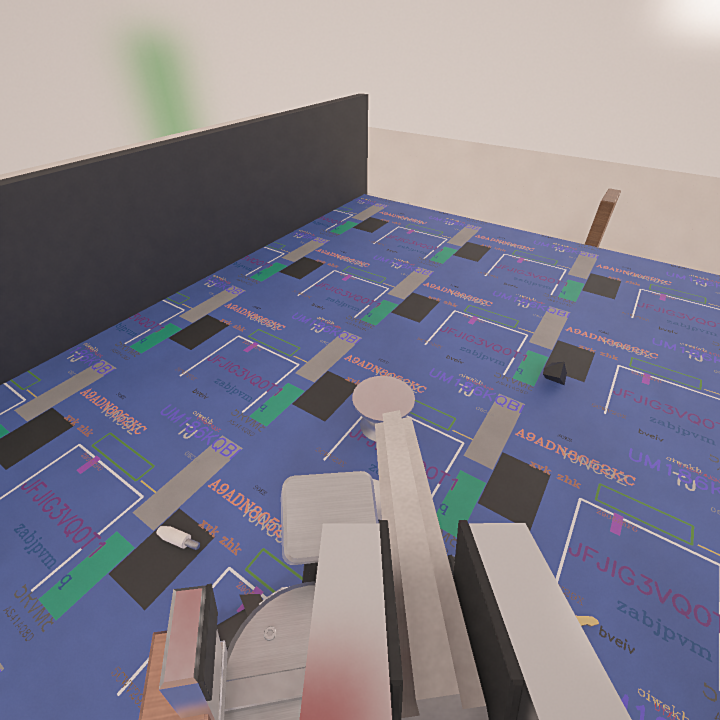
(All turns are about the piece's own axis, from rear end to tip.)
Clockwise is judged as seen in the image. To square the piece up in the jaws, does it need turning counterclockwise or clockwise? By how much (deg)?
12° clockwise
